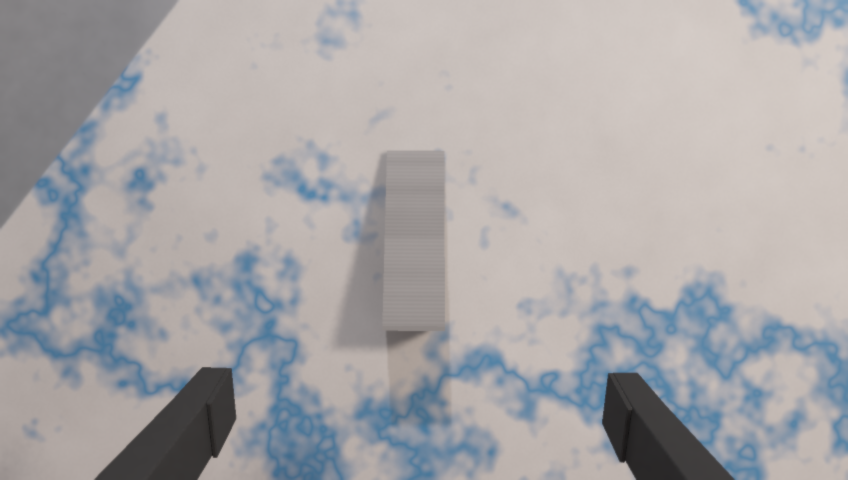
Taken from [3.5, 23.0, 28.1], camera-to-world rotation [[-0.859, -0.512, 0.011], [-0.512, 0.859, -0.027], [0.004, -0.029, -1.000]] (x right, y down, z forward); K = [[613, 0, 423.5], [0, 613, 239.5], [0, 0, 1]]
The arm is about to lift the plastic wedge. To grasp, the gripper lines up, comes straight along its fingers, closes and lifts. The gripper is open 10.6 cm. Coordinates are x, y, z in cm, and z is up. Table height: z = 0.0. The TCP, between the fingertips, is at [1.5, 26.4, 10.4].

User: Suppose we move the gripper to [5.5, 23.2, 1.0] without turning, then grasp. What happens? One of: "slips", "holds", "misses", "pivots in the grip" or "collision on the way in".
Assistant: holds
